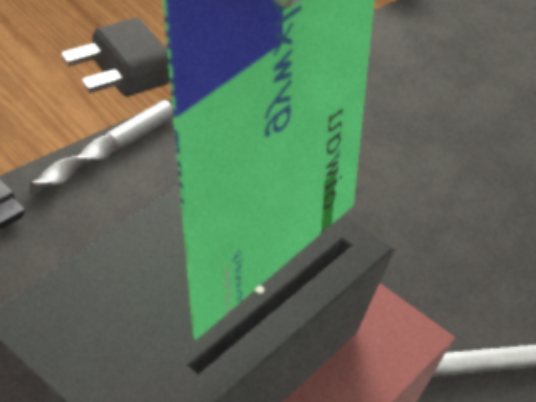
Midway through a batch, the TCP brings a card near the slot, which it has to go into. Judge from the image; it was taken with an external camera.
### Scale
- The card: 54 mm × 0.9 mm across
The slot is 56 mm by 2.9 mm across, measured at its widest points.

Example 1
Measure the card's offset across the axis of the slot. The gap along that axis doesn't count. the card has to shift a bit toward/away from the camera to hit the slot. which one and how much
toward, 1.6 mm
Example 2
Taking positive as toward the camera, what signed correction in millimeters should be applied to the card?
+1.6 mm
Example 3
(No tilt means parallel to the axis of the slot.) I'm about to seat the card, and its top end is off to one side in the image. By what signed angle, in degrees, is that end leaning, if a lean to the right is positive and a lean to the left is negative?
-11°
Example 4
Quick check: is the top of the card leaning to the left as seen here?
Yes.
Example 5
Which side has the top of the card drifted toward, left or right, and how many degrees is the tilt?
Left, 11°
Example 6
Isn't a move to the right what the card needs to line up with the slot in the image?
Yes
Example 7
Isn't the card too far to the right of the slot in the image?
No
